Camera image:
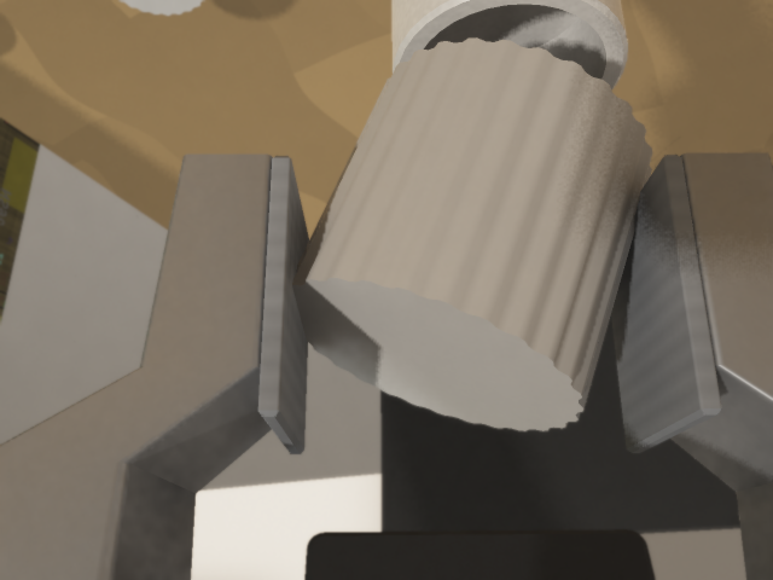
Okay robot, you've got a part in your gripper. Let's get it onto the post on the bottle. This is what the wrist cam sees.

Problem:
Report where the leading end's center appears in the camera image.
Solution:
[510, 143]
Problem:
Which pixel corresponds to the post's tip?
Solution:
[508, 75]
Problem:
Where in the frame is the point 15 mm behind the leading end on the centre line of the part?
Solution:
[470, 246]
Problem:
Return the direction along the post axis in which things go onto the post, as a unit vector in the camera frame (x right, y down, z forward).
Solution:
[0.00, -0.91, 0.41]
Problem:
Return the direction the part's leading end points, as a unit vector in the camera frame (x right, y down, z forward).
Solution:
[0.36, -0.85, 0.39]
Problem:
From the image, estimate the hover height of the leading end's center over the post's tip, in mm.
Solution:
8.1
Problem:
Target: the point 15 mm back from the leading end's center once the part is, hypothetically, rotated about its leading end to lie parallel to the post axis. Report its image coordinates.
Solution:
[520, 255]
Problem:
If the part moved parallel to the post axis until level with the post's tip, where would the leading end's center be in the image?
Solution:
[505, 89]
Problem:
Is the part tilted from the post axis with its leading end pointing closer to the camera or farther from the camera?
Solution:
Farther
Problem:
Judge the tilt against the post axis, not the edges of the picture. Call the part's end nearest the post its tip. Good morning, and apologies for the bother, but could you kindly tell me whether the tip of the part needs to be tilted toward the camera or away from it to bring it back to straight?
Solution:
Toward
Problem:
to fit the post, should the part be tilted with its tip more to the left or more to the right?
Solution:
left
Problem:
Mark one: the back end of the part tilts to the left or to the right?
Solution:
left
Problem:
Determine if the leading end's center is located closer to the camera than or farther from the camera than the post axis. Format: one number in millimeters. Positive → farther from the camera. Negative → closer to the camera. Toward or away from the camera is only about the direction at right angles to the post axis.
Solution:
2.5
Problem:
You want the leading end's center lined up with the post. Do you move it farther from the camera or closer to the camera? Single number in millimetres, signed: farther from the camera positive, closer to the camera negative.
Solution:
-2.5
